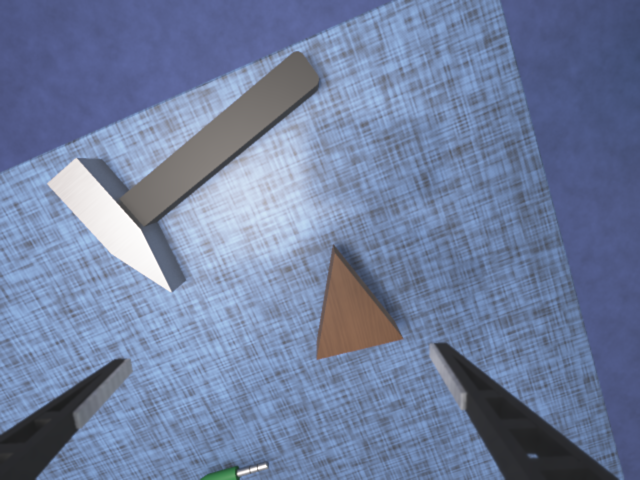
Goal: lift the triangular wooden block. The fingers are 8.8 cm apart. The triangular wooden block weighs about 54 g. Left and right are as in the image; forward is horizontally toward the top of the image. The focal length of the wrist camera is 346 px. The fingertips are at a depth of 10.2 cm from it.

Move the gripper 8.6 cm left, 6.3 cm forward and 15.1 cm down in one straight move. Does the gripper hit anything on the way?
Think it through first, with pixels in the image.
Path of the gripper's tip: (280, 357) to (175, 154)
Height above the table: 18.4 cm to 3.3 cm
Nothing is in the way.
Answer: No.
